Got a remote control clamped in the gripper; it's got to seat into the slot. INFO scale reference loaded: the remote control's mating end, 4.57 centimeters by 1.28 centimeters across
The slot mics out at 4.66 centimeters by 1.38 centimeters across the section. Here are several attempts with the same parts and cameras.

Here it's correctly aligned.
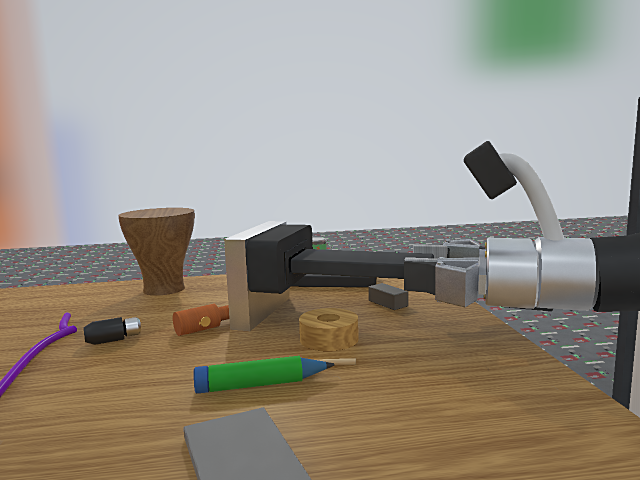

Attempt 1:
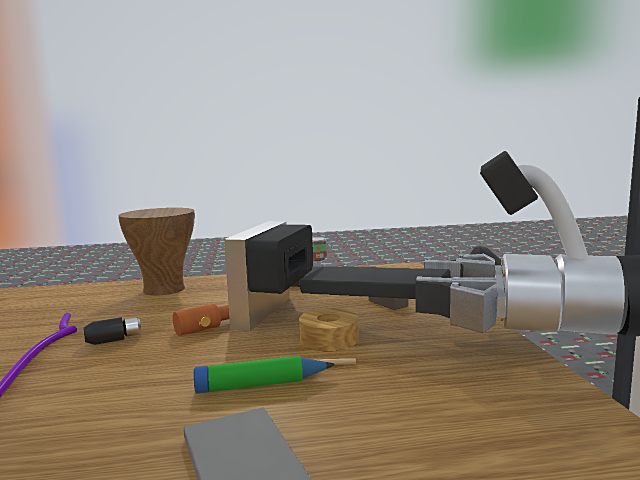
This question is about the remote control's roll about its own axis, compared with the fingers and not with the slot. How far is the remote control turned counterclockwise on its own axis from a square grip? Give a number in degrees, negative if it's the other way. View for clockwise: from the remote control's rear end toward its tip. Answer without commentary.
1
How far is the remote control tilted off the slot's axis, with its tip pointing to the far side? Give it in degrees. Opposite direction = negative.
12
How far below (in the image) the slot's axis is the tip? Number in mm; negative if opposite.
16.5
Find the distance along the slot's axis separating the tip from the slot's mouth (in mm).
14.8 mm

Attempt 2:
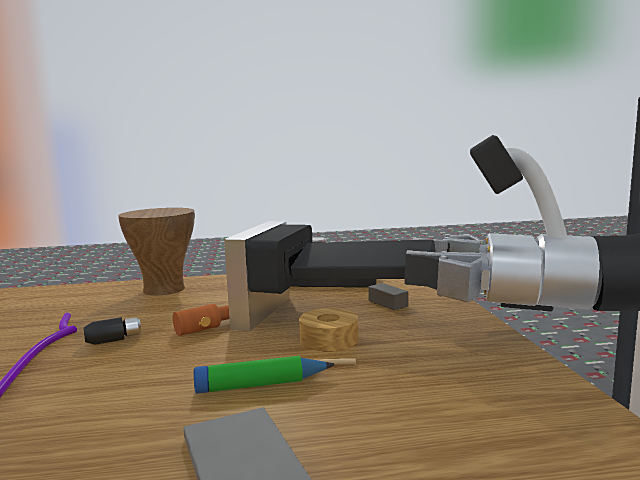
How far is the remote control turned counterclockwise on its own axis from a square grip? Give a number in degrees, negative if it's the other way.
18
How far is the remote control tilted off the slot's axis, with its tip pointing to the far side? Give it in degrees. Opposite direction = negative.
4
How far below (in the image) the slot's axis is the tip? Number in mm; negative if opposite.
-0.1
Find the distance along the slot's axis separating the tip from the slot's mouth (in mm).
1.2 mm

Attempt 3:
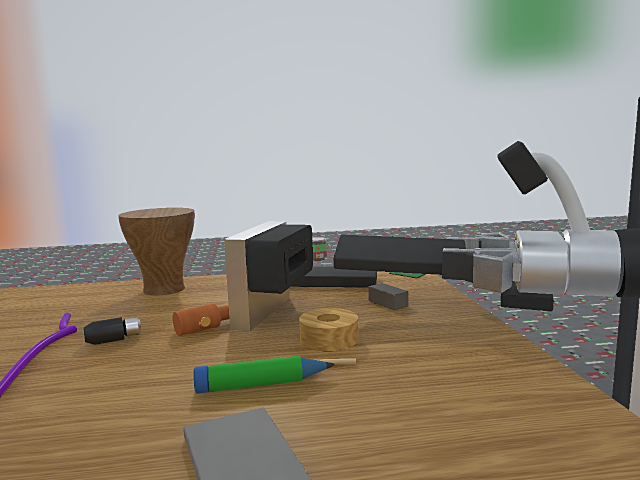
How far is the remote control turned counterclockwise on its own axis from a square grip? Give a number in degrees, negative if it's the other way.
19
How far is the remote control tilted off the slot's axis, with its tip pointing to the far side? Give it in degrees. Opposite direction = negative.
-7
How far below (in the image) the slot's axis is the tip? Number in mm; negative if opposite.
-10.3
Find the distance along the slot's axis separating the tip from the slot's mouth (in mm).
27.5 mm

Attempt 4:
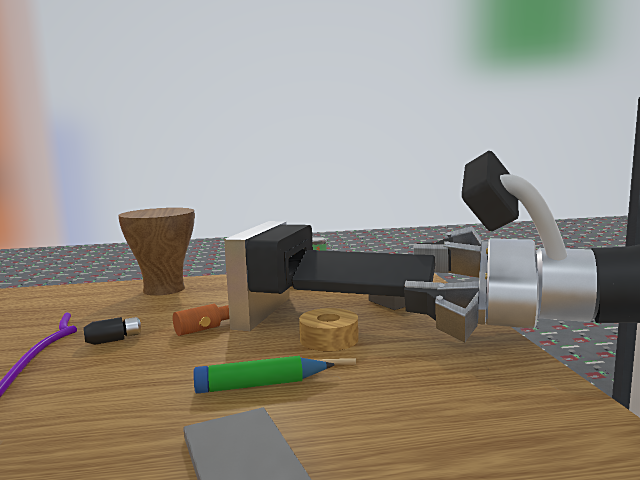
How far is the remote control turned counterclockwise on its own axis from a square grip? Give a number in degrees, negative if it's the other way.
0
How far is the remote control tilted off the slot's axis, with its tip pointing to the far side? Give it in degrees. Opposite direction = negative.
1
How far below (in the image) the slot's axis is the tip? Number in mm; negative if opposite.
7.8
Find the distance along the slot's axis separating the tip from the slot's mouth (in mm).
1.2 mm

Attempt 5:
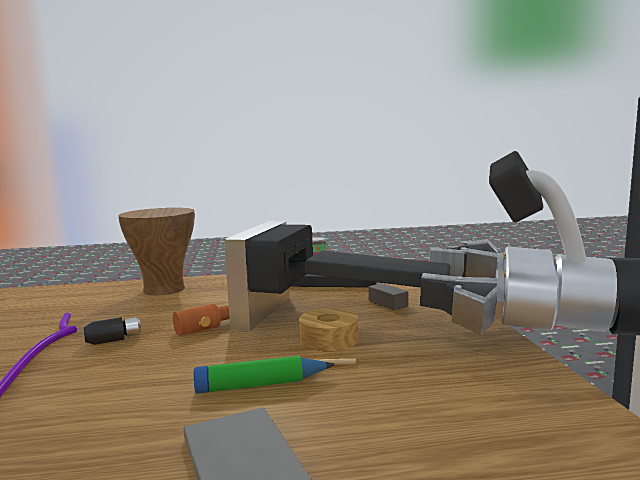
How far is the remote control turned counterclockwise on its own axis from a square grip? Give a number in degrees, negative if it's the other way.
-12
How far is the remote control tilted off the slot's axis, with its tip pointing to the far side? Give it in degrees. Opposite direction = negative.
0
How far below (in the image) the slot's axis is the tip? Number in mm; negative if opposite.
0.3
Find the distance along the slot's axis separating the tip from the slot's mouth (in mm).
14.3 mm

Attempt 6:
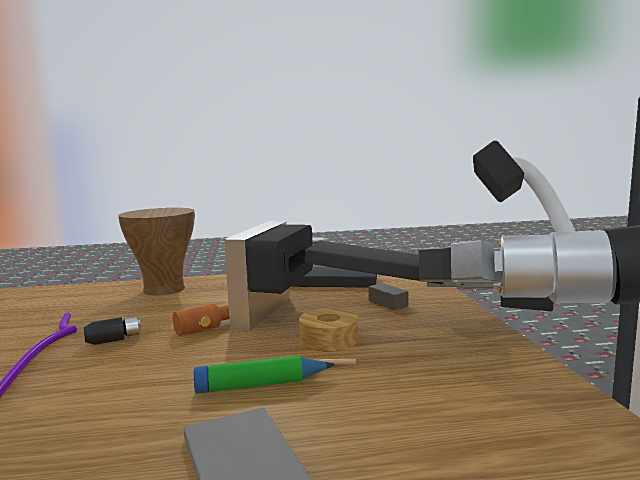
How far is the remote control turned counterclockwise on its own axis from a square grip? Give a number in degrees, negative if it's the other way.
19
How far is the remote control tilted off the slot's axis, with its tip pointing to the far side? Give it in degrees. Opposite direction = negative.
-1
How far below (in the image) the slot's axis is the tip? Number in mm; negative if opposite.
-9.0
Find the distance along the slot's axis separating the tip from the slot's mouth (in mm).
12.5 mm
